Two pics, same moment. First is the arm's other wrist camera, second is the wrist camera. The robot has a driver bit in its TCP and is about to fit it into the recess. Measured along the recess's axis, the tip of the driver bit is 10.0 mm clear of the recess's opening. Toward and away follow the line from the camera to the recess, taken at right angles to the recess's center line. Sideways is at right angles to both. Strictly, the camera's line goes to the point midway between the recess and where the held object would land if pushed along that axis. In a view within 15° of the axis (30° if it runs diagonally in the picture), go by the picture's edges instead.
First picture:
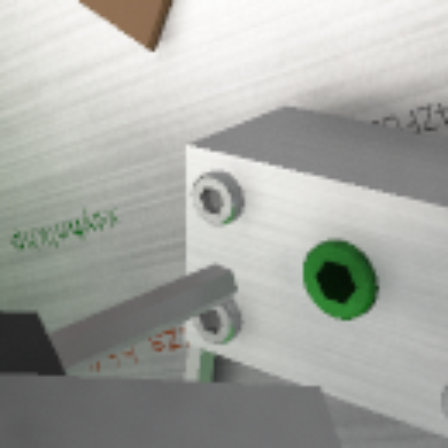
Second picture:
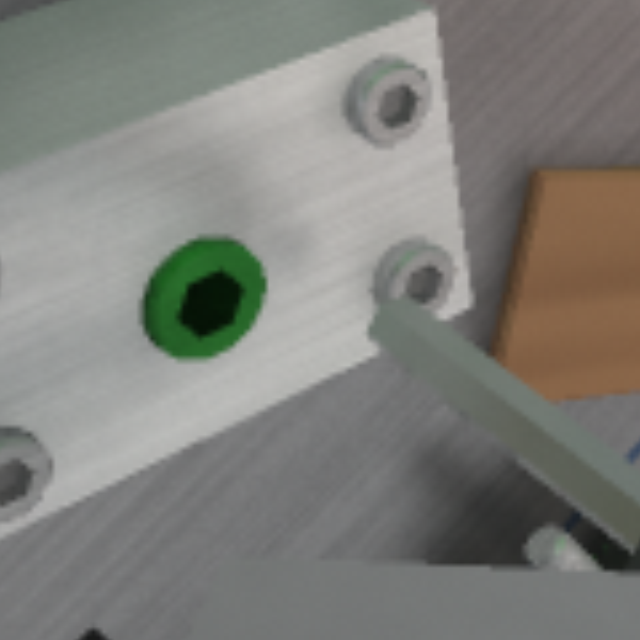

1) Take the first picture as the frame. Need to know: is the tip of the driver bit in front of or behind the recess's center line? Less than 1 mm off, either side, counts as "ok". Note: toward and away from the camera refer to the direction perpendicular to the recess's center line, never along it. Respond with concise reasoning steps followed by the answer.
The first picture: leading end at [222, 282], recess at [335, 282]
The second picture: leading end at [391, 321], recess at [211, 303]
Let g be the gap along the axis, d the offset away from the first picture's camera, and s the offset downward in the first picture
s ≈ -6.1 mm
In the first picture it looks 10.7 mm out along the axis: 0.61 g + 0.79 d + 0.03 s = 10.7
In the second picture it looks -6.6 mm across the axis (down is positive): -1.0 d + 0.1 s = -6.6
Solving: g = 10.1 mm, d = 6.0 mm
=> behind
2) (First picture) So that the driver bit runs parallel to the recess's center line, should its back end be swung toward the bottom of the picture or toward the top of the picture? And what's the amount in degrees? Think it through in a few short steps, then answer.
Leading end at [222, 282]
20 mm back along its center line: [108, 332]
If it were straight, that would be at [108, 342]
The difference has a component of 8.6 px toward the top of the picture
At about 9.89 px/mm, that's 8.6 / 9.89 = 0.9 mm
Its back end leans asin(0.9 / 20) = 3° that way, so its leading end points toward the bottom of the picture
=> down, 3°
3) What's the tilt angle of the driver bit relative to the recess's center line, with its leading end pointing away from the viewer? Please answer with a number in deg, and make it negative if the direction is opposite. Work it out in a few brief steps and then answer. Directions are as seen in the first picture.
Leading end at [222, 282]
20 mm back along its center line: [108, 332]
If it were straight, that would be at [108, 342]
The difference has a component of 5.2 px toward the viewer
At about 6.63 px/mm, that's 5.2 / 6.63 = 0.8 mm
Its back end leans asin(0.8 / 20) = 2° that way, so its leading end points away from the viewer
=> 2
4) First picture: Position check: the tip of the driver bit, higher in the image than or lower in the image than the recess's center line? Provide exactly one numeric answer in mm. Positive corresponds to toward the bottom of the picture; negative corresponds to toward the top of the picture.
-6.1
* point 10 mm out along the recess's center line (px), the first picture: [286, 310]
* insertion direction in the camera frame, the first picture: [0.69, -0.22, 0.69]
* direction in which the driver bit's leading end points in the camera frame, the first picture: [0.69, -0.16, 0.71]
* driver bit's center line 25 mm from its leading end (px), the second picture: [613, 494]
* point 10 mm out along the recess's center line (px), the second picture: [285, 360]
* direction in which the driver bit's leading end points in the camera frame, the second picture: [-0.69, -0.39, 0.61]
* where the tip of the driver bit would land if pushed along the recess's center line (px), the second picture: [315, 269]
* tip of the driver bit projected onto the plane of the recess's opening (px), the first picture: [272, 255]
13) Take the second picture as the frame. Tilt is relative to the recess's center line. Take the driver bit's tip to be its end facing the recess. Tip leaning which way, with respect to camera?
Toward the camera.
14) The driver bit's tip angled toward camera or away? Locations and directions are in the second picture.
toward
